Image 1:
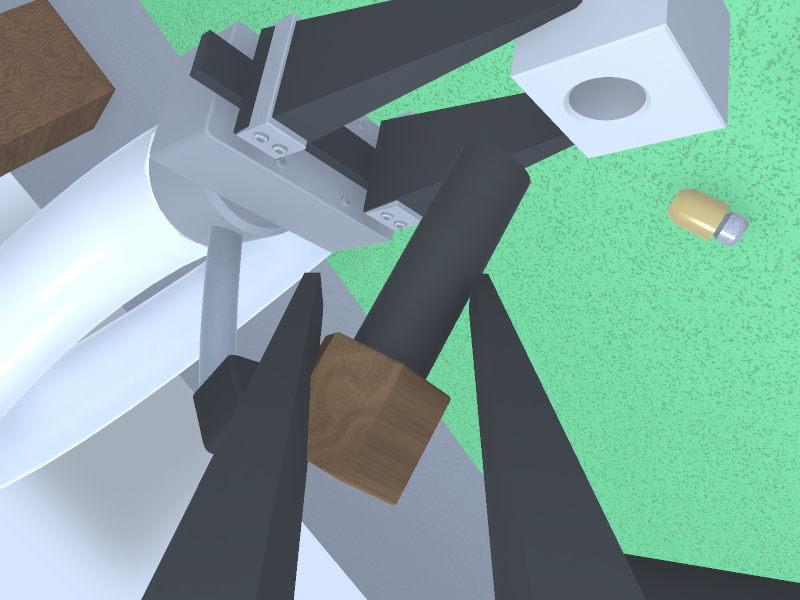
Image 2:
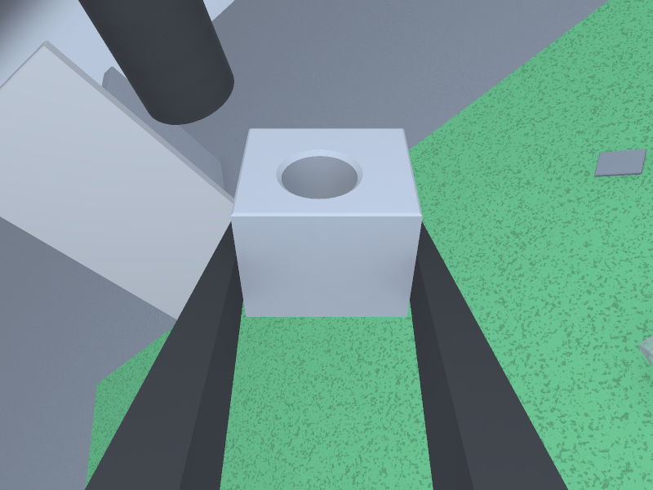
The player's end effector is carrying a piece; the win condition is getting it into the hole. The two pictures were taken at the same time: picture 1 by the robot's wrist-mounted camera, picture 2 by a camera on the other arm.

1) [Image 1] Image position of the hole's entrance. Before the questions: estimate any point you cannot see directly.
(606, 103)

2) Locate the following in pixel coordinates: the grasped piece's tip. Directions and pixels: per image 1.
(494, 167)

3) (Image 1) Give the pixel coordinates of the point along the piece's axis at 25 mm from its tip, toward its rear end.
(445, 257)

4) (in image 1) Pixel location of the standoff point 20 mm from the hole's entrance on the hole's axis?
(600, 171)

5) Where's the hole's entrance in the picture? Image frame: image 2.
(319, 172)

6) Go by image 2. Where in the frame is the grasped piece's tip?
(189, 90)

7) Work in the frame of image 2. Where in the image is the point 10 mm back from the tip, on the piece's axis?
(168, 48)

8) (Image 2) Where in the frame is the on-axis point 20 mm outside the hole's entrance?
(318, 99)

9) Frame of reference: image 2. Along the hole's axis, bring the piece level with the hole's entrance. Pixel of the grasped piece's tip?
(210, 206)

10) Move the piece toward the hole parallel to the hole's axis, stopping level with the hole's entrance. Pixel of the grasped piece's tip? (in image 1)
(509, 64)

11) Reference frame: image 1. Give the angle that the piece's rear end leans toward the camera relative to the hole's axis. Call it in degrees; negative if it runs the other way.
0

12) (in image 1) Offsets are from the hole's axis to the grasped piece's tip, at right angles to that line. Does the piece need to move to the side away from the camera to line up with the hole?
Yes

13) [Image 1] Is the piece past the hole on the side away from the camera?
No

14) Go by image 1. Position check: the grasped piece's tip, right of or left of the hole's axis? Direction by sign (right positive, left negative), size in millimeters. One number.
-25.0

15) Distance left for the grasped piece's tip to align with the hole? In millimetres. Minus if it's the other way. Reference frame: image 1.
-25.0

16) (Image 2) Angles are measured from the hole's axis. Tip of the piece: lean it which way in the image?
Left

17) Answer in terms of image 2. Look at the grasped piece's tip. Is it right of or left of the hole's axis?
left

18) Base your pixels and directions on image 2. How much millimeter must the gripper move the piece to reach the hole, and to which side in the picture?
26.7 mm to the right
